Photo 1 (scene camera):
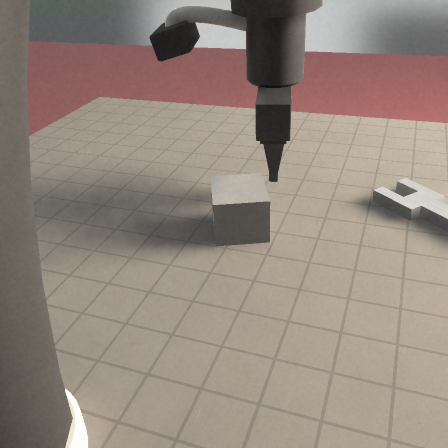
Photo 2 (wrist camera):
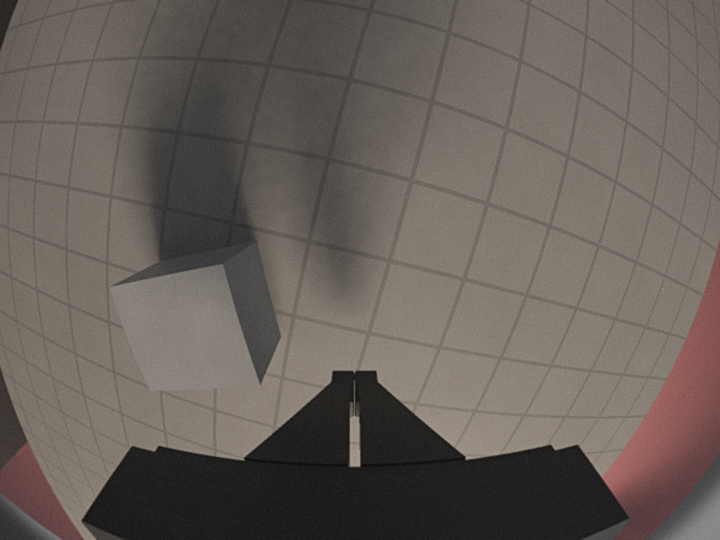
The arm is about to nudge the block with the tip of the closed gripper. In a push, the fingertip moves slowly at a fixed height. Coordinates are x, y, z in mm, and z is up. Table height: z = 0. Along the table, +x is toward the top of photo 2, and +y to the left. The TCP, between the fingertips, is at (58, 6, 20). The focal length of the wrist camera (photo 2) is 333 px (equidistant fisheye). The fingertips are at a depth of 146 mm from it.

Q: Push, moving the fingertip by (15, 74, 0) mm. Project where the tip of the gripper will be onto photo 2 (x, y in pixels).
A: (197, 344)

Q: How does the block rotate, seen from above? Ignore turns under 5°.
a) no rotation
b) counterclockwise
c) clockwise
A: c

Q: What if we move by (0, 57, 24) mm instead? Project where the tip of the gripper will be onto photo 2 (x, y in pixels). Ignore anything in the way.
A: (218, 404)

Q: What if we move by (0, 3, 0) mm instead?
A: (347, 378)

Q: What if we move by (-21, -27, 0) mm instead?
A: (410, 411)

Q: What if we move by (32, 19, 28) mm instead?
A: (298, 346)

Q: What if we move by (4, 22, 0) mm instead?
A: (306, 371)
